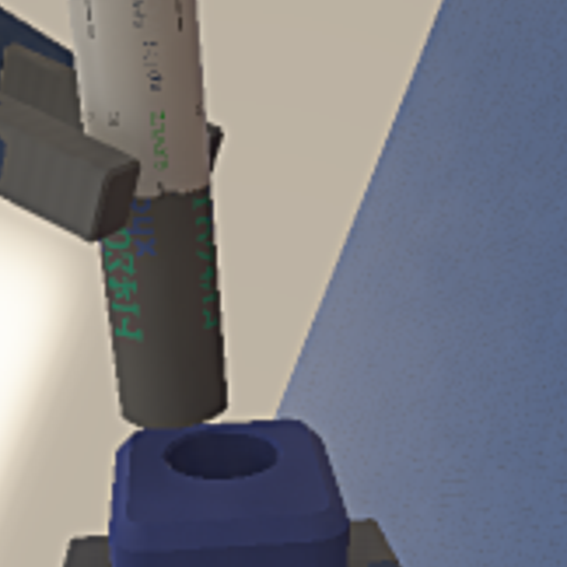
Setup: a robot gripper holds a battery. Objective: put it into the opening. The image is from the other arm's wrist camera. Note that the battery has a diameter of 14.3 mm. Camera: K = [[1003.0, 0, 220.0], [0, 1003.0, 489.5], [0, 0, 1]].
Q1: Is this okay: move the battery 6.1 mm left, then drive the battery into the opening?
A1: No. That move goes the wrong way. Shift the battery 6.1 mm right. Then guide it straight in.
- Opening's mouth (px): (223, 452)
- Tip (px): (175, 409)
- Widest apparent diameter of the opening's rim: 111 px
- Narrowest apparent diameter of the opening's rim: 47 px
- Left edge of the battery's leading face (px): (121, 414)
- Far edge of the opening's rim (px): (220, 429)
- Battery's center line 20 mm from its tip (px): (159, 260)
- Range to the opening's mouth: 13.7 cm
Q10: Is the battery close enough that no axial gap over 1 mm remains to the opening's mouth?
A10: No
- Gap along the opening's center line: 6.8 mm
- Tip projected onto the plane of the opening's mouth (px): (178, 456)
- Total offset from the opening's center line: 6.1 mm
